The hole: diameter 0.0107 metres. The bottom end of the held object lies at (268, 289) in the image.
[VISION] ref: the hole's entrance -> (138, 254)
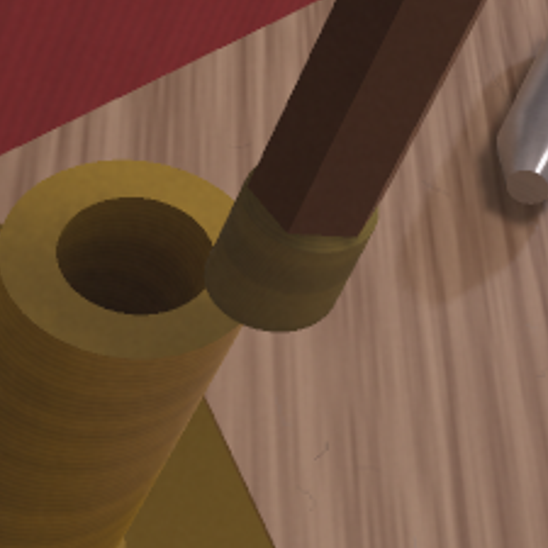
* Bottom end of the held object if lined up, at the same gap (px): (167, 197)
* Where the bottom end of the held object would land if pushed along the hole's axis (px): (236, 345)

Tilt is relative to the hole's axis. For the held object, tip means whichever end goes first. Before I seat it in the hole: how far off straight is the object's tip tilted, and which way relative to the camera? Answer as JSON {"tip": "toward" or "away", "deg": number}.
{"tip": "toward", "deg": 2}

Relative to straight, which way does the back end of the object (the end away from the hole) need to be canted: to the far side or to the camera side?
Camera side
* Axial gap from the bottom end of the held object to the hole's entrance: 0.64 cm
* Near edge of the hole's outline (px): (105, 308)

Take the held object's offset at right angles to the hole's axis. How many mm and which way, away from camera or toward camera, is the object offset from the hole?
4.5 mm toward the camera.

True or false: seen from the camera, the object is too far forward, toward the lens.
True
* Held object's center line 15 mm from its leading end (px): (343, 140)

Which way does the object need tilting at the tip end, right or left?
Left

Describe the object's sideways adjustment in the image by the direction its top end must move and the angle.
Right, 2°
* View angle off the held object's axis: 43 degrees
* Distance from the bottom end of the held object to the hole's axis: 1.01 cm
